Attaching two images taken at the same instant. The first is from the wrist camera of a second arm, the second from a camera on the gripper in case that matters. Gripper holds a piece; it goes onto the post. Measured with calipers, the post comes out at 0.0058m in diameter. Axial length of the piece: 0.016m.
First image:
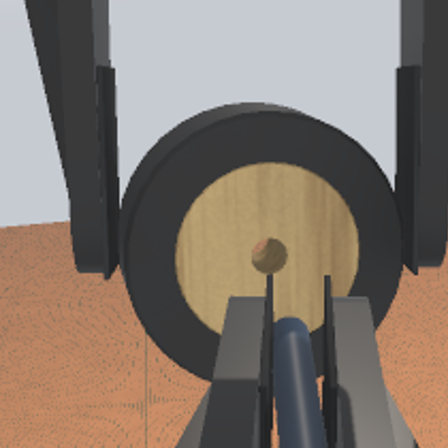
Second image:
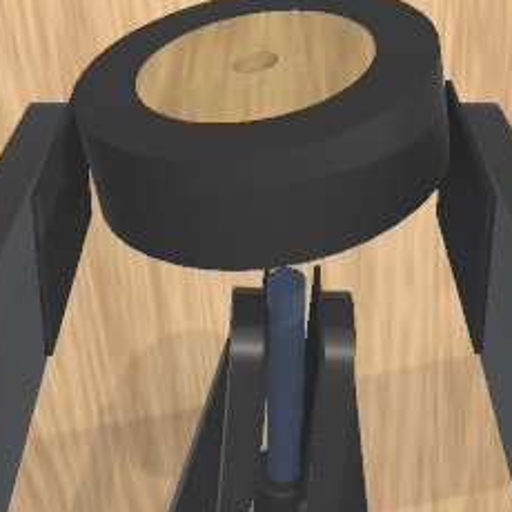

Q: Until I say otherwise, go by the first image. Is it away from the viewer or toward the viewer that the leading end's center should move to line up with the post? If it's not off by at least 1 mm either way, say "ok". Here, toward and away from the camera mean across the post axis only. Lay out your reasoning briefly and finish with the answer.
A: The first image: leading end at (269, 256), post at (289, 334)
The second image: leading end at (274, 167), post at (286, 281)
Let g be the gap along the axis, d the offset away from the first image's camera, and s the offset to the right in the first image
s ≈ -1.7 mm
In the first image it looks 13.3 mm out along the axis: 0.43 g - 0.9 d - 0.01 s = 13.3
In the second image it looks 15.1 mm out along the axis: 0.71 g + 0.7 d - 0.05 s = 15.1
Solving: g = 24.3 mm, d = -3.2 mm
Answer: away
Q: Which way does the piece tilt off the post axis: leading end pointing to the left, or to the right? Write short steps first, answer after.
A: Leading end at (269, 256)
10 mm back along its center line: (257, 243)
If it were straight, that would be at (267, 235)
The difference has a component of 10.3 px to the left
At about 5.77 px/mm, that's 10.3 / 5.77 = 1.8 mm
Its tail end leans asin(1.8 / 10) = 10° that way, so its leading end points to the right
Answer: right
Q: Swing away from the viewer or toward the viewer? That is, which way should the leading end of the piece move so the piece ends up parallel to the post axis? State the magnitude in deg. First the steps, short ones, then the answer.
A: Leading end at (269, 256)
10 mm back along its center line: (257, 243)
If it were straight, that would be at (267, 235)
The difference has a component of 6.8 px away from the viewer
At about 5.4 px/mm, that's 6.8 / 5.4 = 1.3 mm
Its tail end leans asin(1.3 / 10) = 7° that way, so its leading end points toward the viewer
Answer: 7° away
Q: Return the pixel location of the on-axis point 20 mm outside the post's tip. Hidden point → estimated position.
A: (282, 281)
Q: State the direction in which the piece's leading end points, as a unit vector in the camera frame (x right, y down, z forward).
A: [0.25, 0.24, -0.94]
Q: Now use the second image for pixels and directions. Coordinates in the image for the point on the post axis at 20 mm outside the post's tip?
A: (288, 178)
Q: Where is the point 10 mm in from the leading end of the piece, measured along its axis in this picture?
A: (262, 102)
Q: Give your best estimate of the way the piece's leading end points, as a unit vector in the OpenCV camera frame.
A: [0.15, 0.87, 0.46]
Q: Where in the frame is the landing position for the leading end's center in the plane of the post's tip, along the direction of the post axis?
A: (273, 295)
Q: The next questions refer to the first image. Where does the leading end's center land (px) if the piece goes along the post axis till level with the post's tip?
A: (275, 317)
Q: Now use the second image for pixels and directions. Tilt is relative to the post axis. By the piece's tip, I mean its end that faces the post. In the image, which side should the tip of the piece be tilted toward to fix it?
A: Left
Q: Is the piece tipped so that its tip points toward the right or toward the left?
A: Its tip points toward the right.
